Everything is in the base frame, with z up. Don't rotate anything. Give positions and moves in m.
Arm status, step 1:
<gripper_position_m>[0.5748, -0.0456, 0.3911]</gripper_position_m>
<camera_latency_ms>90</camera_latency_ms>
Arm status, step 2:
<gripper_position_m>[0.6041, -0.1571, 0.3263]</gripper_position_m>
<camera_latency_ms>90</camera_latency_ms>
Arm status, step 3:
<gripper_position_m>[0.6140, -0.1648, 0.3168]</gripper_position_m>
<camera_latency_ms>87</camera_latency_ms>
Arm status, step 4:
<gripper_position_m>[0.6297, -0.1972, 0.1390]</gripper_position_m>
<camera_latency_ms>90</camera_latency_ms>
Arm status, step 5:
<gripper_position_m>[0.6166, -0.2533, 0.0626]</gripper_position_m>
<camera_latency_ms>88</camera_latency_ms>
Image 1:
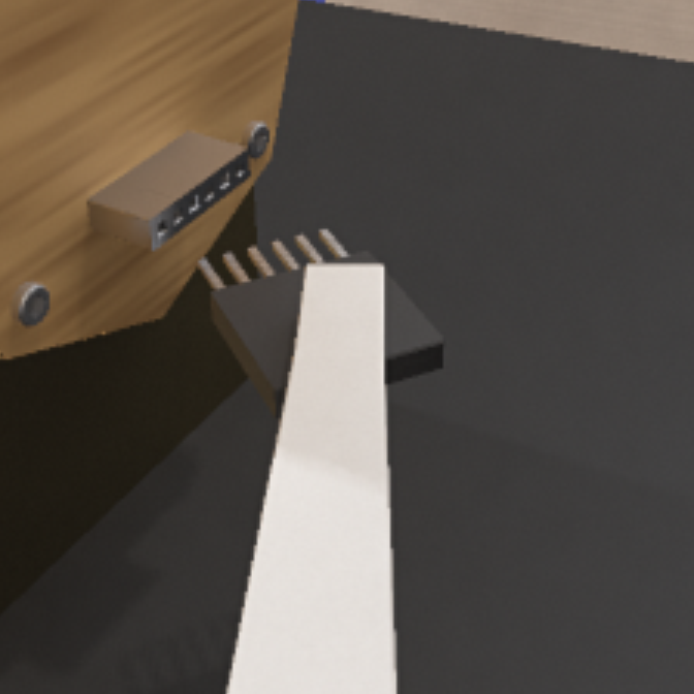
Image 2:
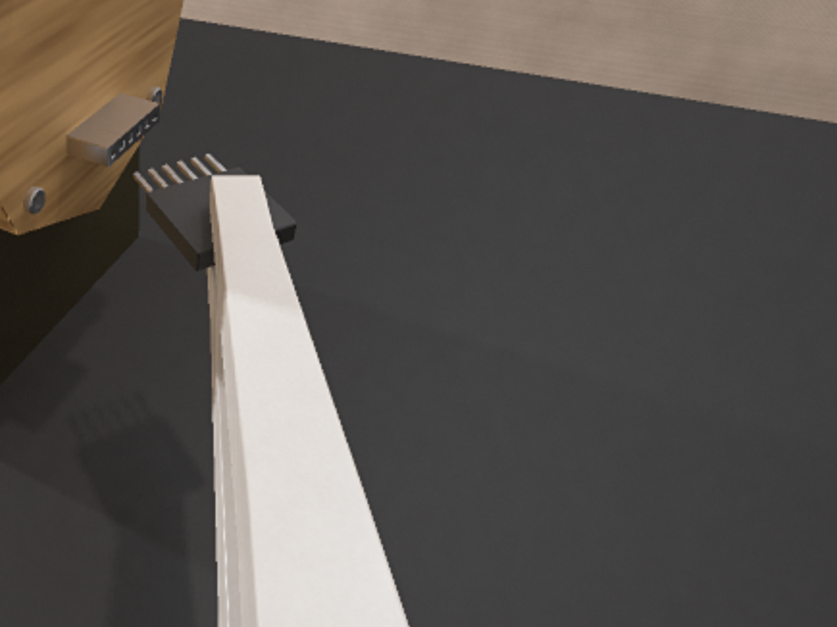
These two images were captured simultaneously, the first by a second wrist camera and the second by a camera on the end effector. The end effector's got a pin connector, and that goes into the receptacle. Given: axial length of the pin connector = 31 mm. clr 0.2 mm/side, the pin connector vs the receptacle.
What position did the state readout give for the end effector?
[0.6166, -0.2533, 0.0626]
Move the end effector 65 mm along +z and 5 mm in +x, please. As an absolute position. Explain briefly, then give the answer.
Now at [0.6166, -0.2533, 0.0626]
Move by [0.0050, 0.0000, 0.0650]
x: 0.6166 + 0.0050 = 0.6216
y: -0.2533 + 0.0000 = -0.2533
z: 0.0626 + 0.0650 = 0.1276
Final answer: [0.6216, -0.2533, 0.1276]
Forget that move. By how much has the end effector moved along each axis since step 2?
[0.0125, -0.0962, -0.2637]
